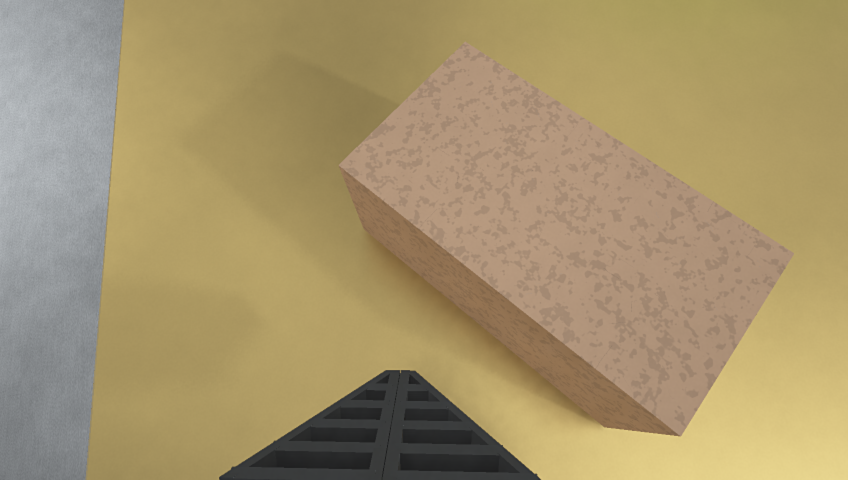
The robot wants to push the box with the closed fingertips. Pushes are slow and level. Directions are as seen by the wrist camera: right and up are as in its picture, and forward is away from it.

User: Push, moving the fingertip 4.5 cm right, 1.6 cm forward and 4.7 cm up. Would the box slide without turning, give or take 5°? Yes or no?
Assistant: Yes
